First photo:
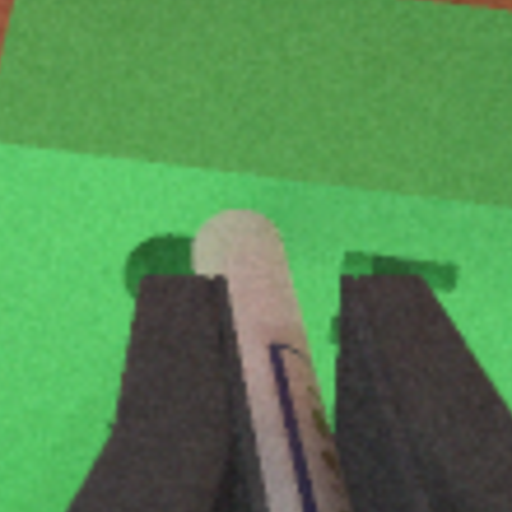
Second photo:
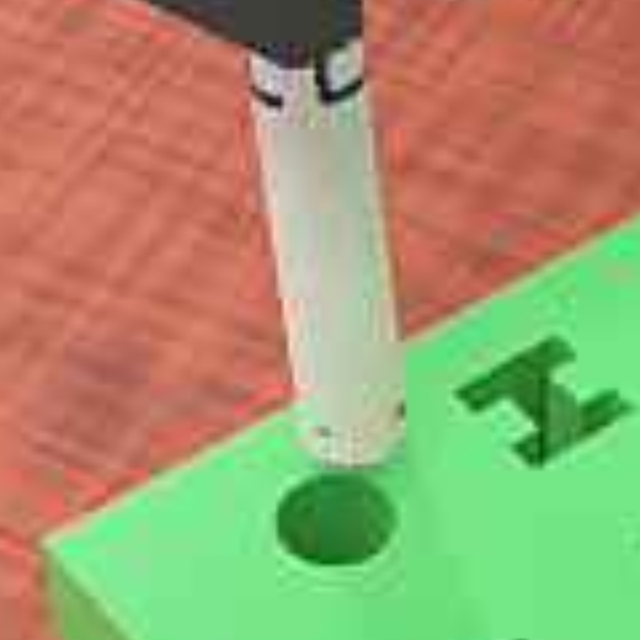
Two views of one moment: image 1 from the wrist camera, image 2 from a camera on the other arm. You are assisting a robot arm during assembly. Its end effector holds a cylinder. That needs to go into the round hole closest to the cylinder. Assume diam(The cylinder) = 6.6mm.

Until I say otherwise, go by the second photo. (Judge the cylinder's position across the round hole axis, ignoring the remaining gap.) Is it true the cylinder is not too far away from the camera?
No
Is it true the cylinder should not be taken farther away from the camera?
Yes
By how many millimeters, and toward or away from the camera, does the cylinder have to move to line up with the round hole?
5.5 mm toward the camera.
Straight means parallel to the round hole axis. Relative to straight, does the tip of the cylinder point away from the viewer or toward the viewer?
toward
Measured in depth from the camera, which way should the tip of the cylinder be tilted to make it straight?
Away from the camera
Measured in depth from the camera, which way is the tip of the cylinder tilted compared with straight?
Toward the camera
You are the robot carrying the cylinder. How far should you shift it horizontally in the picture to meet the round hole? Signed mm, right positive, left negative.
-1.6 mm
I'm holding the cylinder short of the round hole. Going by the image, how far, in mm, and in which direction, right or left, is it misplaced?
1.6 mm, right
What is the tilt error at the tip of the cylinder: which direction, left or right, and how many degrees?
Right, 4°
